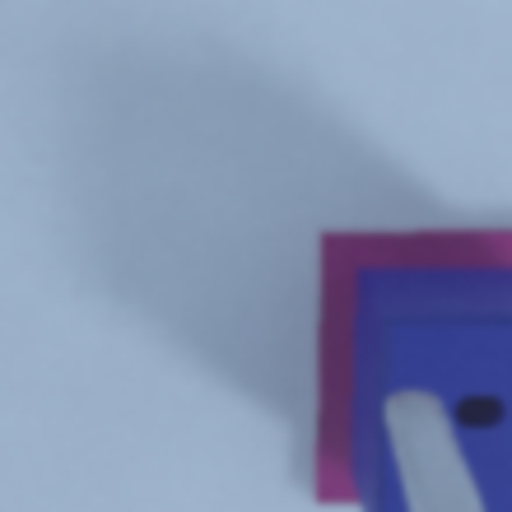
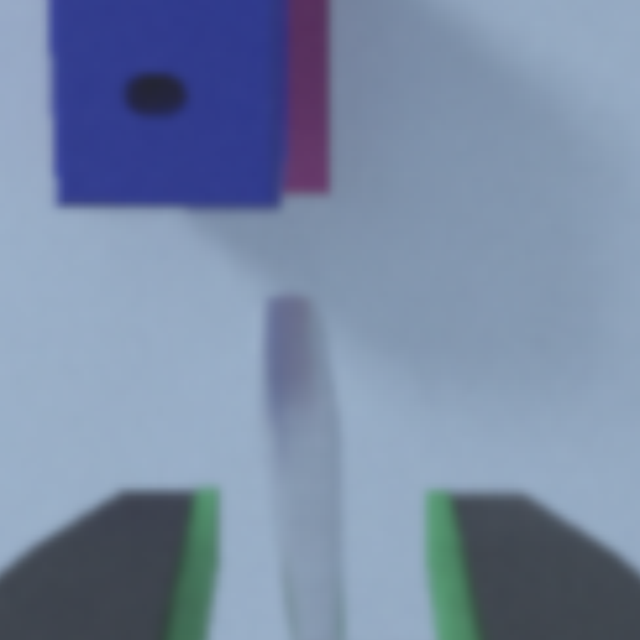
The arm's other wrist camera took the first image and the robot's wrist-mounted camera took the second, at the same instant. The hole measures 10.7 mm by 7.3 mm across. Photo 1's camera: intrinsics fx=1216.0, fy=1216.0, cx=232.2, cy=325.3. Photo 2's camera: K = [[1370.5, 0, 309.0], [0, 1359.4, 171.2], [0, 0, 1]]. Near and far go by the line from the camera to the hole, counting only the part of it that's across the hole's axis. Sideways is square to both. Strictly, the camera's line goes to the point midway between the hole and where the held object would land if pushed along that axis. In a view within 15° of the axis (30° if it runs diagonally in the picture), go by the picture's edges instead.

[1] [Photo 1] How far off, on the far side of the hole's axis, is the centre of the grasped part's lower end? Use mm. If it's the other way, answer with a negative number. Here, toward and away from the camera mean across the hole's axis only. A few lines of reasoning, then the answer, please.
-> Photo 1: leading end at (410, 401), hole at (479, 411)
Photo 2: leading end at (288, 306), hole at (155, 95)
Let g be the gap along the axis, d the offset away from photo 1's camera, and s the offset to the right in photo 1
s ≈ -9.9 mm
In photo 1 it looks -7.2 mm out along the axis: 0.4 g + 0.92 d + 0.04 s = -7.2
In photo 2 it looks 30.6 mm across the axis (right is positive): -0.91 d - 0.42 s = 30.6
Solving: g = 49.8 mm, d = -29.1 mm
Final answer: -29.1
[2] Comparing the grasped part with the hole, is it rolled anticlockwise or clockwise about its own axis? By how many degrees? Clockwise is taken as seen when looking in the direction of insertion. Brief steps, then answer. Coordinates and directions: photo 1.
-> Across its leading end, its midline runs from (394, 401) to (427, 401)
Matched to the hole, that would run from (394, 401) to (427, 401)
So it's rolled about 0°
Final answer: 0°
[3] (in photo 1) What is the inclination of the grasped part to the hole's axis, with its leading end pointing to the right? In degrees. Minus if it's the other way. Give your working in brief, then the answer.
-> Leading end at (410, 401)
30 mm back along its center line: (434, 473)
If it were straight, that would be at (446, 473)
The difference has a component of 10.5 px to the left
At about 7.21 px/mm, that's 10.5 / 7.21 = 1.5 mm
Its rear end leans asin(1.5 / 30) = 3° that way, so its leading end points to the right
Final answer: +3
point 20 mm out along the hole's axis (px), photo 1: (502, 447)
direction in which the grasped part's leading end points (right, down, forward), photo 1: [0.03, -0.27, 0.96]
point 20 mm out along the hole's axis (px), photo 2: (139, 118)
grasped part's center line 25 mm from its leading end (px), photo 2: (294, 376)
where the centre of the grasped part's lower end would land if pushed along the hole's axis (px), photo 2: (296, 210)
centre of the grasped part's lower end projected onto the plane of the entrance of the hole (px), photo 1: (369, 320)
